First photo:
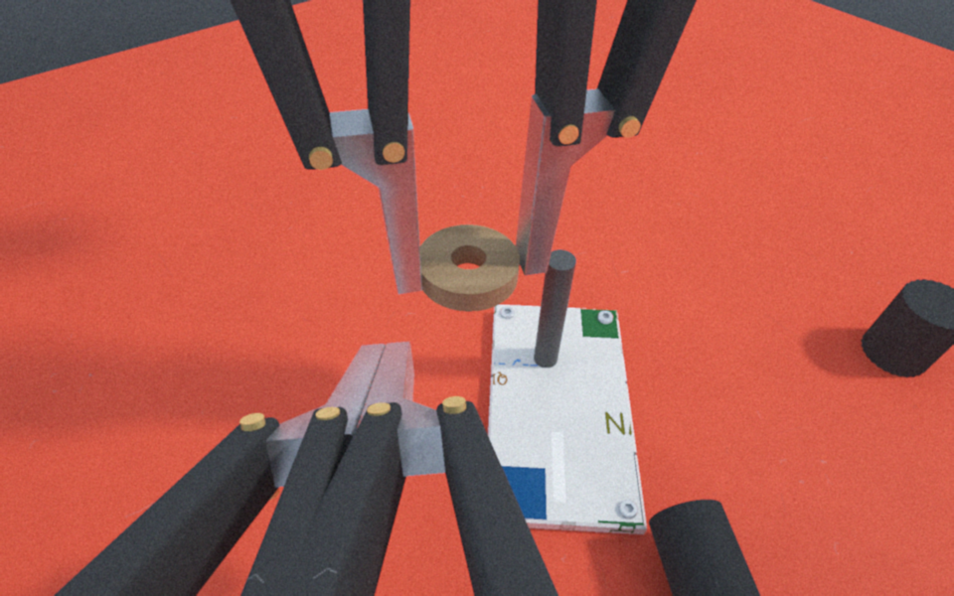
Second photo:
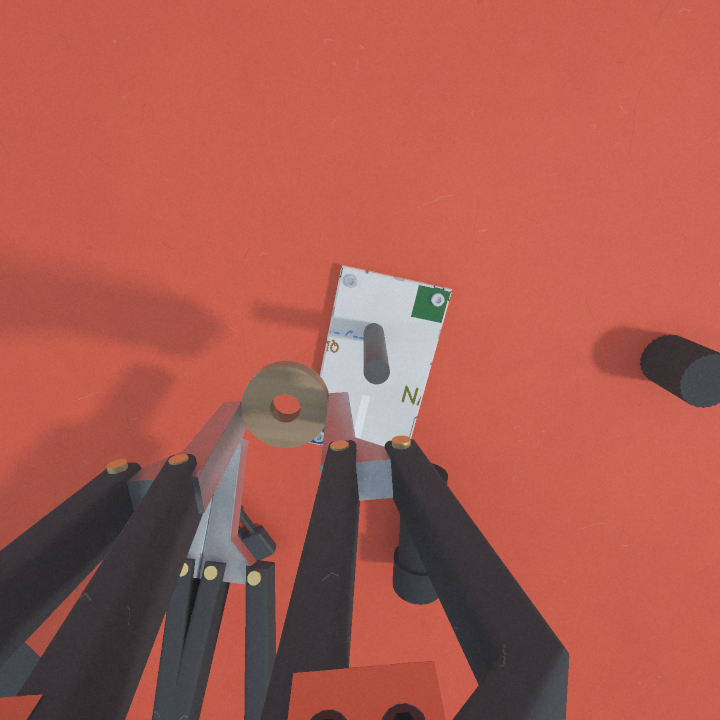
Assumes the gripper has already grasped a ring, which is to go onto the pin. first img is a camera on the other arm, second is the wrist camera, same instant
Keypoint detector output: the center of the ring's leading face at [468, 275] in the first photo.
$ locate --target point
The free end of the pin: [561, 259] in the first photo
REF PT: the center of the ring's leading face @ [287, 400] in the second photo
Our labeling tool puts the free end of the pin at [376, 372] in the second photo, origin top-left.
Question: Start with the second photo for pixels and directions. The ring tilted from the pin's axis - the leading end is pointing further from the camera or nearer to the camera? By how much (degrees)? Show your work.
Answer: If it were straight, the ring would be seen about 25° from end-on
It's seen about 22° from end-on
Its rear end leans 25 - 22 = 3° nearer to the camera, so its leading end points further from the camera
Final answer: 3° further

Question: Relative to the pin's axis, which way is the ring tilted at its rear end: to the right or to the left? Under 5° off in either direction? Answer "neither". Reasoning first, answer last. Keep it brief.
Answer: Leading end at [287, 400]
10 mm back along its center line: [284, 411]
If it were straight, that would be at [283, 412]
The difference has a component of 0.8 px to the right
At about 3.05 px/mm, that's 0.8 / 3.05 = 0.3 mm
Its rear end leans asin(0.3 / 10) = 2° that way, so its leading end points to the left
Final answer: neither

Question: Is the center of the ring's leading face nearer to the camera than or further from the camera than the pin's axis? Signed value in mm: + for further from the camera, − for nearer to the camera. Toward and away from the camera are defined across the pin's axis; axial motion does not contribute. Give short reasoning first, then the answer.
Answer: The second photo: leading end at [287, 400], pin at [376, 372]
The first photo: leading end at [468, 275], pin at [561, 259]
Let g be the gap along the axis, d the offset away from the second photo's camera, and s the offset to the right in the second photo
s ≈ -29.2 mm
In the second photo it looks 7.6 mm out along the axis: 0.34 g + 0.91 d + 0.24 s = 7.6
In the first photo it looks -8.6 mm out along the axis: 0.72 g - 0.69 d + 0.13 s = -8.6
Solving: g = 6.4 mm, d = 13.7 mm
Final answer: 13.7
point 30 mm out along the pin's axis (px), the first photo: [574, 183]
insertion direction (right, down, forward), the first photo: [0.00, 0.66, 0.75]
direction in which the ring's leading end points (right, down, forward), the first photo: [-0.03, 0.69, 0.72]
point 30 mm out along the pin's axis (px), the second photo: [379, 406]
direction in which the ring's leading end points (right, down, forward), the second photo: [-0.02, -0.28, 0.96]
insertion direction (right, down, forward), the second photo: [0.01, -0.31, 0.95]
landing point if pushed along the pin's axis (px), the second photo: [290, 393]
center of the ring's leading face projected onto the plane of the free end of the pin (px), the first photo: [468, 290]
